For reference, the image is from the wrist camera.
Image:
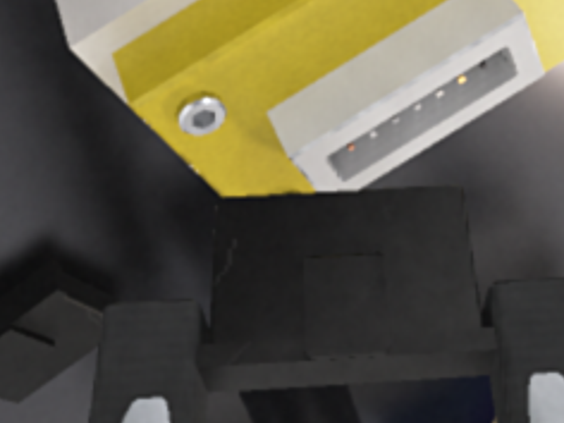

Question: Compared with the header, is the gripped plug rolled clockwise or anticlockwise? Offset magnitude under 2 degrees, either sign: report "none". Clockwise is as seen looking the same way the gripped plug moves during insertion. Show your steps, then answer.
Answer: Across its leading end, its midline runs from [219, 210] to [460, 197]
Matched to the header, that would run from [232, 231] to [456, 173]
So it's rolled about 21° clockwise
Answer: Clockwise

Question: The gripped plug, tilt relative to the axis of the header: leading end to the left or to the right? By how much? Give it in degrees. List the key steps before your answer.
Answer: Leading end at [340, 203]
10 mm back along its center line: [345, 296]
If it were straight, that would be at [380, 281]
The difference has a component of 38.2 px to the left
At about 10.86 px/mm, that's 38.2 / 10.86 = 3.5 mm
Its back end leans asin(3.5 / 10) = 20° that way, so its leading end points to the right
Answer: Right, 20 degrees

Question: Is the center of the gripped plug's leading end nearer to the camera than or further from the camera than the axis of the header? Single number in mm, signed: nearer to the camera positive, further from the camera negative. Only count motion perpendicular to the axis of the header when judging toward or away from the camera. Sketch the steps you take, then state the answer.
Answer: Leading end at [340, 203], header at [423, 115]
Gap along the axis ≈ 11.0 mm
Pushed straight in, it lands at [303, 129]
Its miss has a component of 48.2 px nearer to the camera
Scale that way ≈ 5.8 px/mm
Offset = 48.2 / 5.8 = 8.3 mm
Answer: 8.3

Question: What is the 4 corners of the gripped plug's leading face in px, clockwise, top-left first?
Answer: [215, 195], [463, 182], [458, 211], [222, 224]

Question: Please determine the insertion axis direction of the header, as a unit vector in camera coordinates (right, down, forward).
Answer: [-0.40, -0.66, 0.64]

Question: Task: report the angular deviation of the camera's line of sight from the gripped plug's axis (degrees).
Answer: 58 degrees

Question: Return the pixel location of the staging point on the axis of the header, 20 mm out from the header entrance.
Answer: [508, 246]
